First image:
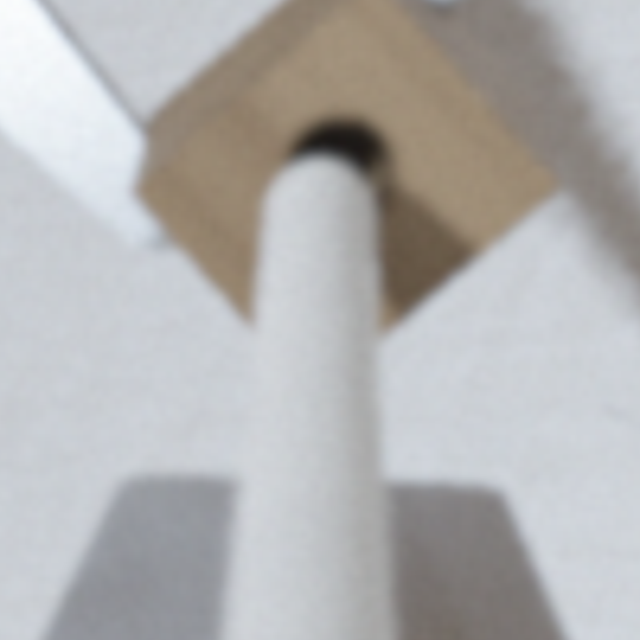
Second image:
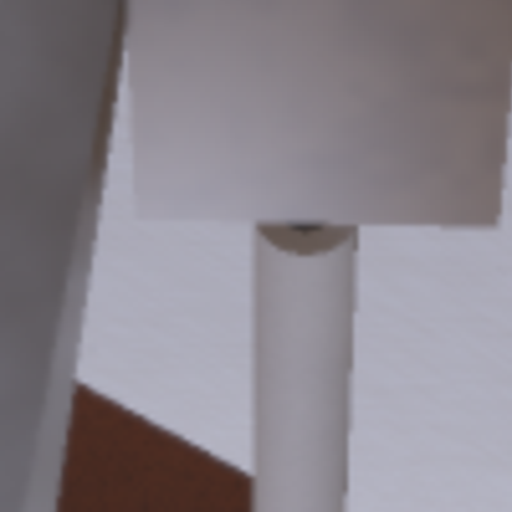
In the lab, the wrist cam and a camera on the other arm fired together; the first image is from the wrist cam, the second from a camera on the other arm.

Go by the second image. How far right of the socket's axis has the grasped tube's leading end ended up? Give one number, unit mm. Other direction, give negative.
-2
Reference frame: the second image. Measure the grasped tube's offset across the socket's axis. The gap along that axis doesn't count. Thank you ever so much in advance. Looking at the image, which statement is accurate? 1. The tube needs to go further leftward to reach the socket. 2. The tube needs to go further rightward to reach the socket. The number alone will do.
2
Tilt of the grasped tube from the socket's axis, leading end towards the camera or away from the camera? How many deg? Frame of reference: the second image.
0°
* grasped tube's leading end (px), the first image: x=319, y=212
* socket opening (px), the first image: x=342, y=172
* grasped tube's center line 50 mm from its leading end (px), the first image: x=314, y=429
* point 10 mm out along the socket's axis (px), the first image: x=342, y=203
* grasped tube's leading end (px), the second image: x=306, y=211
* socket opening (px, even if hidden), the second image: x=332, y=118
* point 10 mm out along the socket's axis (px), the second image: x=329, y=208
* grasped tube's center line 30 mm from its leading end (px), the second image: x=301, y=449
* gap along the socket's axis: 10 mm
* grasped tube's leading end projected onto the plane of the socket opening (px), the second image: x=308, y=123
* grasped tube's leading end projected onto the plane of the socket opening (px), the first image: x=320, y=181
